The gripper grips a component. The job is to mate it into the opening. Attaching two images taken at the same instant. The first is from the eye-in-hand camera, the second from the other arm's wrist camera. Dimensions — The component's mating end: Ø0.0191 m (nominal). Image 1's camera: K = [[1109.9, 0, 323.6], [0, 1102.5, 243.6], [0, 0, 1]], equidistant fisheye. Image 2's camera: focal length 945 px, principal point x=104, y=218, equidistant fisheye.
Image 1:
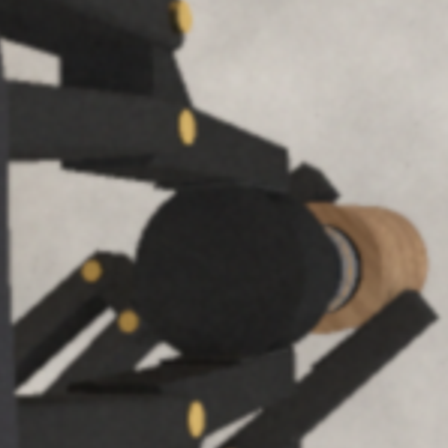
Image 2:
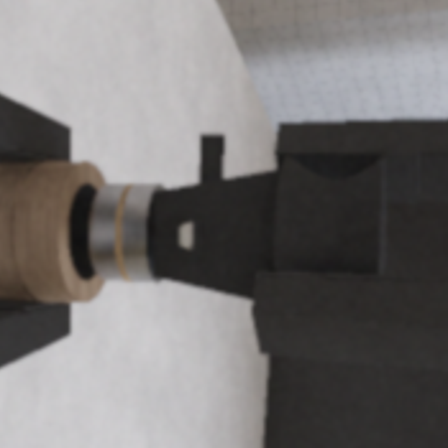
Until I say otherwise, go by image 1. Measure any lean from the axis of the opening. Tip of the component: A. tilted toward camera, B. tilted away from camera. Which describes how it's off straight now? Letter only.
B

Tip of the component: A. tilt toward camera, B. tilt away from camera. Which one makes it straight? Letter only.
A
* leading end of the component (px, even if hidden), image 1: x=312, y=269
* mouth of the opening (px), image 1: x=319, y=268
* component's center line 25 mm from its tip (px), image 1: x=273, y=270
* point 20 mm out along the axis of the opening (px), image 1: x=283, y=272
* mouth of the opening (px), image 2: x=87, y=232
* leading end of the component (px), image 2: x=105, y=231
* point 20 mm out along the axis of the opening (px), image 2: x=185, y=232
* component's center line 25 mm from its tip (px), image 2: x=232, y=235
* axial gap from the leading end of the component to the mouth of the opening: 3.7 mm
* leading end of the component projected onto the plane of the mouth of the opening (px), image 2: x=87, y=231
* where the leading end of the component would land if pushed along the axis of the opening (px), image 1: x=318, y=268

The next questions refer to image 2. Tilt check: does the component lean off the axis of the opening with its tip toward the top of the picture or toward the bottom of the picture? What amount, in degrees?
1 degree up
